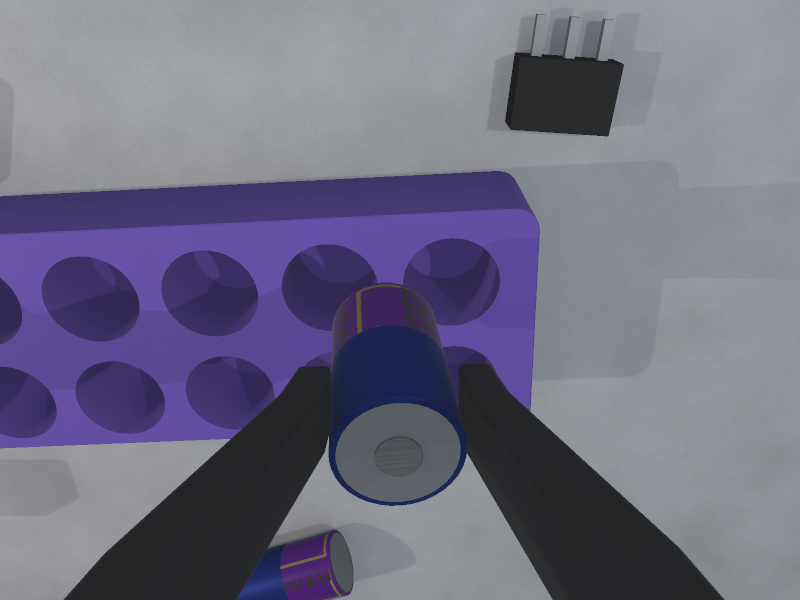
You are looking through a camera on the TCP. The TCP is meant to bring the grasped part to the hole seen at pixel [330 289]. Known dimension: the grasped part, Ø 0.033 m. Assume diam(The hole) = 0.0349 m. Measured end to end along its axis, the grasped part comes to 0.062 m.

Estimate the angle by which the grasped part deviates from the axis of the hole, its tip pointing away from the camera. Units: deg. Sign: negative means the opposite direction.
0.8

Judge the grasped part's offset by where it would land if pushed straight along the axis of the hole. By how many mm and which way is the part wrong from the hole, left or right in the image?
19.8 mm right

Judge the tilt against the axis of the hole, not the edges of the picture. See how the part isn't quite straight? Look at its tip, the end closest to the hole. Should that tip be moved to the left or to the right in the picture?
Right

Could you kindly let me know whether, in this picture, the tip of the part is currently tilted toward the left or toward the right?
The tip is tilted toward the left.

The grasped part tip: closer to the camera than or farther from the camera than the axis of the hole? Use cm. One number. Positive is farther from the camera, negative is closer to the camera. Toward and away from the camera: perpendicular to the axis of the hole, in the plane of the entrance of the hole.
-0.34

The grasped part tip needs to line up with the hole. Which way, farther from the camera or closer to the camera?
farther
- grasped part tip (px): (384, 328)
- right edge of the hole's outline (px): (378, 294)
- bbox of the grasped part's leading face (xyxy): [332, 282, 435, 372]
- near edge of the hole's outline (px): (334, 244)
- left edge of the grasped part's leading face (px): (332, 324)
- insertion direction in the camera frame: [0.00, -0.46, 0.89]
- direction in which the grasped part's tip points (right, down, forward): [-0.07, -0.46, 0.89]
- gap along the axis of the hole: 3.02 cm
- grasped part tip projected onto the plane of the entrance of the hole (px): (385, 287)
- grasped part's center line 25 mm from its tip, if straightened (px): (382, 372)
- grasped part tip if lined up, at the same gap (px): (321, 330)
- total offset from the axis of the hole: 2.01 cm
